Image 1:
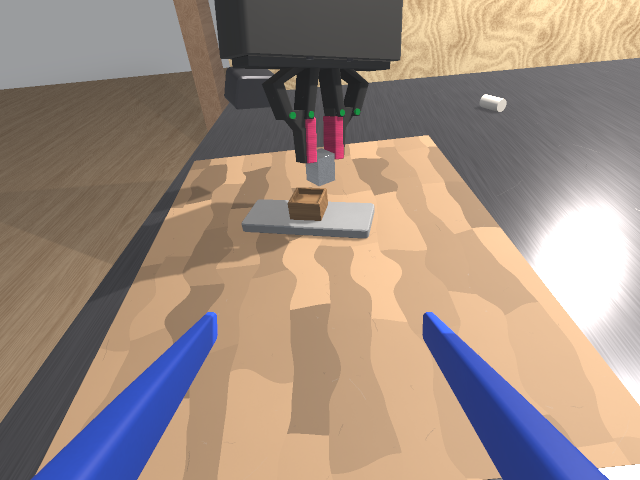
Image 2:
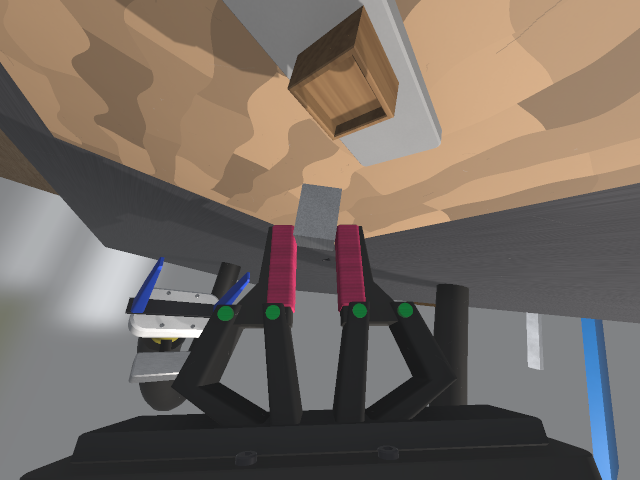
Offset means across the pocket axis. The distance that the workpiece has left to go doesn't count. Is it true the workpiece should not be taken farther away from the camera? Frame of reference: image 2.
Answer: Yes

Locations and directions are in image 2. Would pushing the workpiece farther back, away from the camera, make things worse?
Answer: Yes

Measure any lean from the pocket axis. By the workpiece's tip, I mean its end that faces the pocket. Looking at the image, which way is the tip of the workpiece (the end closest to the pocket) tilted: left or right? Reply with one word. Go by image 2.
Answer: left

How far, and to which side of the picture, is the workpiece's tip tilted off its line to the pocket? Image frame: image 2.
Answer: 3.1° to the left

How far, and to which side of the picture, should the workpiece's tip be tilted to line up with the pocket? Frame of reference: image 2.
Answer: 3.1° to the right
